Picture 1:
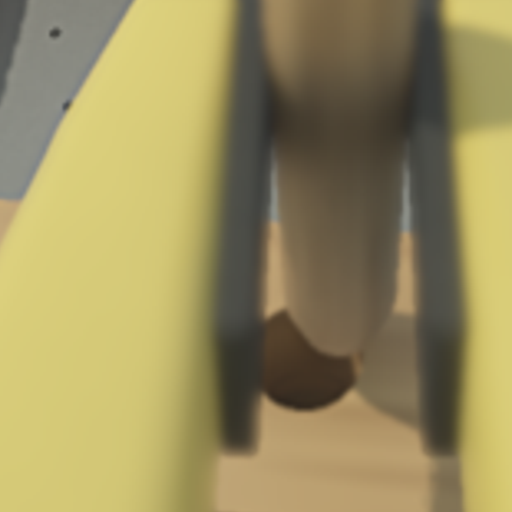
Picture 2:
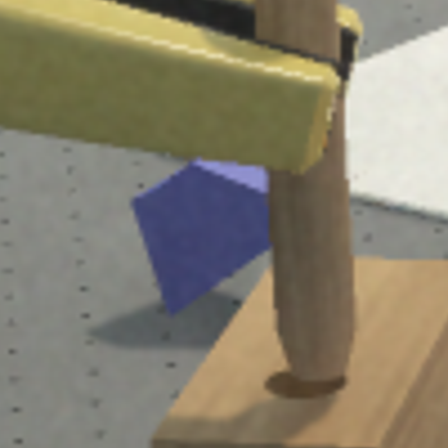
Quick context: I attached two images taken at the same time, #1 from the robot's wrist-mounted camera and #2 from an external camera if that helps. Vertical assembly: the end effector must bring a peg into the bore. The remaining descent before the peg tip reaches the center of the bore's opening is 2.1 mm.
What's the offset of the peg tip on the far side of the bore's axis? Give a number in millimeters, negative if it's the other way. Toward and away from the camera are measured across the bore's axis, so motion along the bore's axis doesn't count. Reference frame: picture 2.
-2
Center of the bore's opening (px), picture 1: [305, 356]
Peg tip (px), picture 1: [340, 319]
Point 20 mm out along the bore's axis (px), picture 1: [298, 198]
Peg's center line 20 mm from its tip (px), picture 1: [340, 152]
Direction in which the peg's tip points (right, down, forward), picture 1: [0.00, 0.61, 0.79]
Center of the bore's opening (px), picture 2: [306, 382]
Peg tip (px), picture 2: [318, 370]
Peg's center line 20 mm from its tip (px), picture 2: [305, 152]
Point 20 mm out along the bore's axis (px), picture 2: [292, 167]
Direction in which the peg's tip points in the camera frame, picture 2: [0.04, 0.94, 0.33]
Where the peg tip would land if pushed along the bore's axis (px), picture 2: [320, 392]
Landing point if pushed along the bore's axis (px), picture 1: [340, 333]
